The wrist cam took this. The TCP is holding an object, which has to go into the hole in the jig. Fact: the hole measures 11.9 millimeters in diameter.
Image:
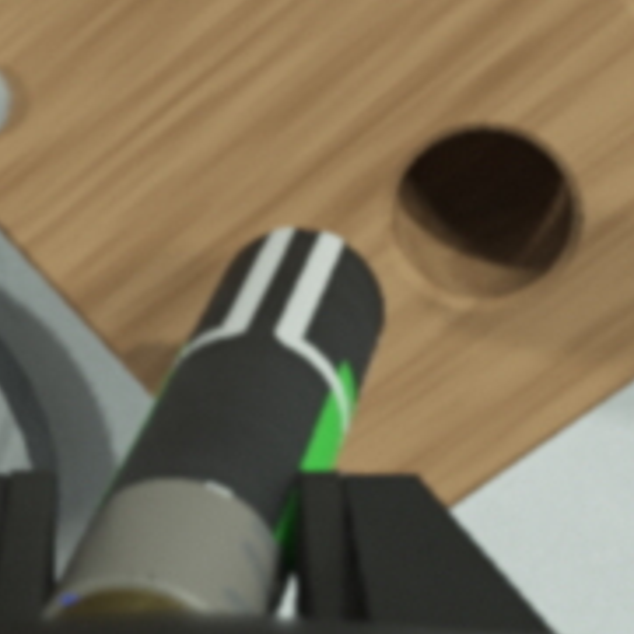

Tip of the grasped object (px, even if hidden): [302, 305]
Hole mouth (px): [482, 218]
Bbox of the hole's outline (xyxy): [391, 131, 574, 302]
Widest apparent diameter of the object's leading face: 163 px
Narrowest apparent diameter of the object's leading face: 147 px
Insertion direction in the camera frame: [0.11, -0.42, 0.90]
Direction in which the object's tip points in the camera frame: [0.22, -0.44, 0.87]
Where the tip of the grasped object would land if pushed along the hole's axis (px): [313, 239]

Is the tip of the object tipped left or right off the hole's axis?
Right

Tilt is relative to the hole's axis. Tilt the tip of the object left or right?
Left

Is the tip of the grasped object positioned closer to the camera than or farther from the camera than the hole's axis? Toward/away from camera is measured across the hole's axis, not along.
Farther

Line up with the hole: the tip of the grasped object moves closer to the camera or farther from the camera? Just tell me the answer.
Closer

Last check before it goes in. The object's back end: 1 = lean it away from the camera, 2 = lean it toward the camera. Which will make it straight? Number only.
2

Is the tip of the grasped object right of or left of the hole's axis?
Left

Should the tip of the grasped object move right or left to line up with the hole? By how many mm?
Right, 10.9 mm
